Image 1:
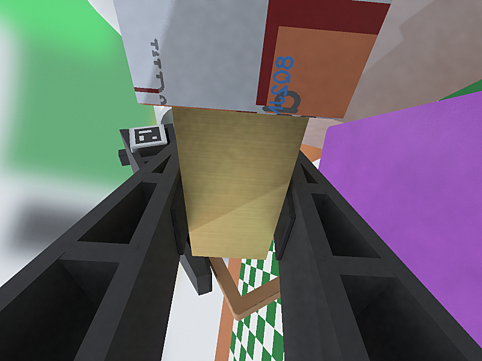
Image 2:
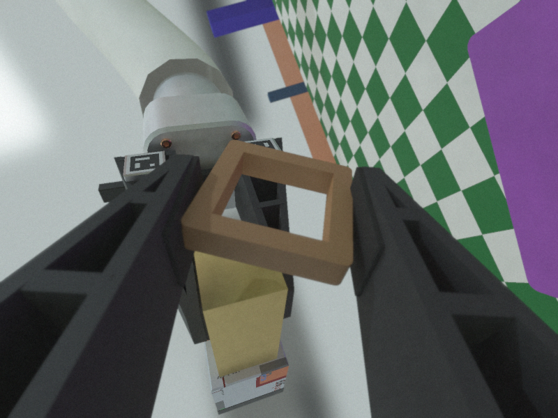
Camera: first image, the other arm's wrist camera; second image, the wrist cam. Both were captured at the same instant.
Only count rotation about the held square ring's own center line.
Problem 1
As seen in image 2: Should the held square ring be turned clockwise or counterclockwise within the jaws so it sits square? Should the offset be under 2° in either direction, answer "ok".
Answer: counterclockwise
